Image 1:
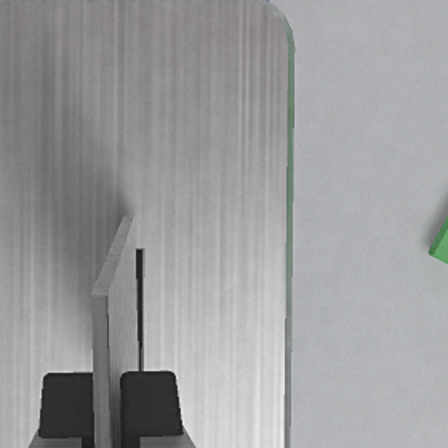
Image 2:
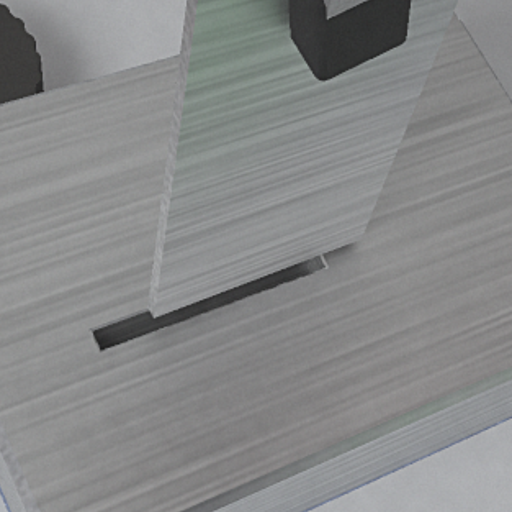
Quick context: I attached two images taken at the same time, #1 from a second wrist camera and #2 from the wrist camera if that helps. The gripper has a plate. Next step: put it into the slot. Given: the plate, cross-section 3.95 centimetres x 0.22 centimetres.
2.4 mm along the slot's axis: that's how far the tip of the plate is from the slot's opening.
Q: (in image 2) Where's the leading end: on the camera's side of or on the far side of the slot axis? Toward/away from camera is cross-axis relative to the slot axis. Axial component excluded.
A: far side
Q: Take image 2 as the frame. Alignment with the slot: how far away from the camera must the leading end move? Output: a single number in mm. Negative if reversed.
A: -5.6
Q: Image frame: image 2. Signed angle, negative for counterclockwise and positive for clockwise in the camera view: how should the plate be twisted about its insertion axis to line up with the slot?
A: 2°
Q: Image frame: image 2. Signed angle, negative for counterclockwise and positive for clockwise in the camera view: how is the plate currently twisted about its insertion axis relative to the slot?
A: -2°
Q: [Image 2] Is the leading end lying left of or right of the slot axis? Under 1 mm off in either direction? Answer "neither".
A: right
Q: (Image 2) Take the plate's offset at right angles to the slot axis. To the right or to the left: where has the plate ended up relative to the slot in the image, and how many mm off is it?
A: To the right, 6.0 mm
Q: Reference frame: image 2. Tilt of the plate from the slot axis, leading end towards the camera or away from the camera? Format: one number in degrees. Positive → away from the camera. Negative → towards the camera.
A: -5
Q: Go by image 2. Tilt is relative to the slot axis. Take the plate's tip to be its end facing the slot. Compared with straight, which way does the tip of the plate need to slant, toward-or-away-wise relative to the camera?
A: Away from the camera
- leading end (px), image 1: (131, 313)
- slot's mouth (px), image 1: (133, 350)
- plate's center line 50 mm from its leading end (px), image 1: (117, 383)
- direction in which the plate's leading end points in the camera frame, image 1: [0.10, 0.01, 0.99]
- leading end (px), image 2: (258, 272)
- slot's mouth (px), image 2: (213, 297)
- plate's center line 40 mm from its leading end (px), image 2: (304, 110)
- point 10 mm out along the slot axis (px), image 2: (220, 268)
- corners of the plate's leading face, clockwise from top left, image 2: (147, 307), (354, 230), (361, 239), (153, 318)
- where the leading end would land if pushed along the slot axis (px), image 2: (256, 279)
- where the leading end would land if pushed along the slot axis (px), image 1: (131, 310)
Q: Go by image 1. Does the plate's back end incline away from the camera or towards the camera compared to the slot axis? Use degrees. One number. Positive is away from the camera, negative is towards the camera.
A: -3
